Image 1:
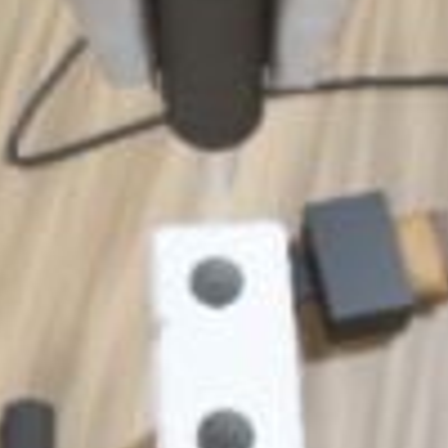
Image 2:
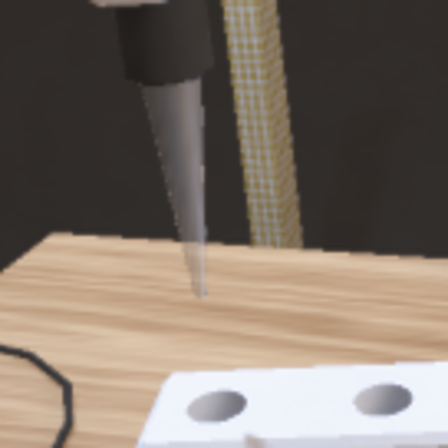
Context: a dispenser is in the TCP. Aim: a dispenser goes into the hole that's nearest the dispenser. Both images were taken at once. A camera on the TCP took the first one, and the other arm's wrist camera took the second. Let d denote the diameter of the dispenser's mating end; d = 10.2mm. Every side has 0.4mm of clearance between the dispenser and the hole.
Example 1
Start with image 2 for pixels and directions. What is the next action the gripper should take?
It's lined up and straight, so guide it straight in.
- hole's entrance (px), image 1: (216, 281)
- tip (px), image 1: (215, 230)
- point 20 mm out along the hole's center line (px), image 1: (215, 236)
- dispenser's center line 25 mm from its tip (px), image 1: (214, 162)
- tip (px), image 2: (201, 295)
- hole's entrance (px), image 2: (216, 406)
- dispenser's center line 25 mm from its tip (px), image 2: (182, 163)
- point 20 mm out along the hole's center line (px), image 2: (203, 308)
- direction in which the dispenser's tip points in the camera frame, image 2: [0.07, 0.94, 0.33]
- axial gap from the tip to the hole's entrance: 22.6 mm
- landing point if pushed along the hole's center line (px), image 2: (216, 406)
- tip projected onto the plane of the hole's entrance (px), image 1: (216, 281)
